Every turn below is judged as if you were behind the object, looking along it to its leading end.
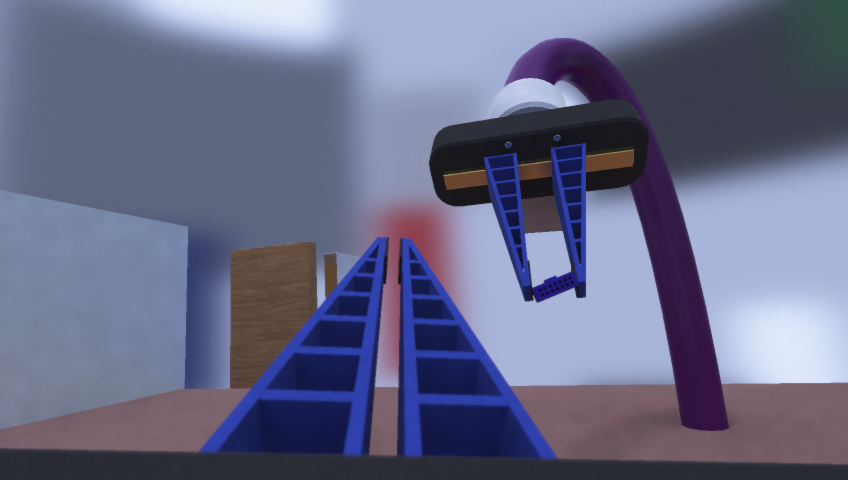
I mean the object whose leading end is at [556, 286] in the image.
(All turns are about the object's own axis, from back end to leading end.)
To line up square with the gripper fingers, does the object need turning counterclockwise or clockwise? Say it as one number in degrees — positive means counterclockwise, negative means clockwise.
19
